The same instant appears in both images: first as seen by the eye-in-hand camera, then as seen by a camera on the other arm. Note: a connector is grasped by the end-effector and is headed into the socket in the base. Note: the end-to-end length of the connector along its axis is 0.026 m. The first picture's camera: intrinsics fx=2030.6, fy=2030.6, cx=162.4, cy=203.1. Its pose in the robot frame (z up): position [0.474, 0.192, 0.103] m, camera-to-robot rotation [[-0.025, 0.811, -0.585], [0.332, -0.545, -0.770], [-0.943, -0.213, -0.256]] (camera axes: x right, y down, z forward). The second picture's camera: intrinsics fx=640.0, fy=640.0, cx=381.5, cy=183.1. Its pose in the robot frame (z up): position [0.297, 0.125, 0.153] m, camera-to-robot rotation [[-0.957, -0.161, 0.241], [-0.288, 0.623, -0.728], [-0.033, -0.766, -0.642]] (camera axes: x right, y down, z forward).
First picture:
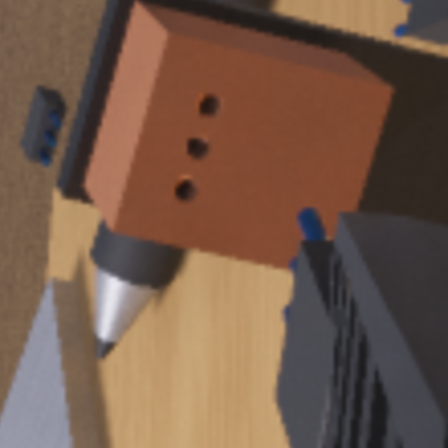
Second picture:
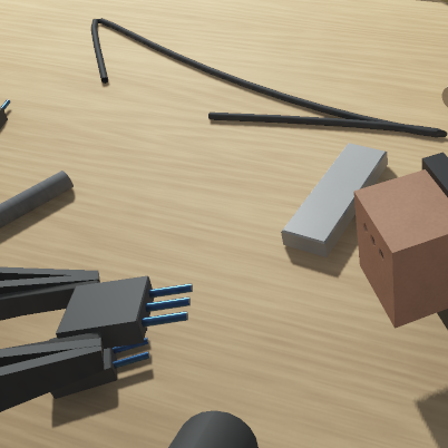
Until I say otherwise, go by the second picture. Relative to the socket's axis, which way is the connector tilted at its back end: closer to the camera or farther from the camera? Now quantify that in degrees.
farther, 9°
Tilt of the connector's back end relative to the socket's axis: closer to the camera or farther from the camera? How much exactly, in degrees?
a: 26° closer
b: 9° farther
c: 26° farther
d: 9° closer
b
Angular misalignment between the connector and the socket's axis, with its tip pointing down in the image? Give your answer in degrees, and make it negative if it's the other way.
10
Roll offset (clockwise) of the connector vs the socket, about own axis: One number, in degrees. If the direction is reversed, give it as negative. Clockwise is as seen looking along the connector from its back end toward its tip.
-12
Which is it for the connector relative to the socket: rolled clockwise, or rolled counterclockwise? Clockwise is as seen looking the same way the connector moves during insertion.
counterclockwise
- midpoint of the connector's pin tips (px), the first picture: (300,264)
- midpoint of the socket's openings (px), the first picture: (197,148)
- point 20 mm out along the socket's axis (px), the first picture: (238,195)
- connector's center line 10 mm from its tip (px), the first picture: (320,322)
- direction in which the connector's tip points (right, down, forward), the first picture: [-0.12, -0.48, 0.87]
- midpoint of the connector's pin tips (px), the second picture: (189,301)
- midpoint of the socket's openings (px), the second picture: (372,240)
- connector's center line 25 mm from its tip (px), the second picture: (74,318)
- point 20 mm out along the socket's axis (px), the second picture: (294,266)
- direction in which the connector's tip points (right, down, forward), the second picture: [0.98, -0.13, 0.11]
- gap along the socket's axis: 44.8 mm
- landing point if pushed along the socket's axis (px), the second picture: (373,240)
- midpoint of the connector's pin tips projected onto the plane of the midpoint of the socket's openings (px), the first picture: (197,147)
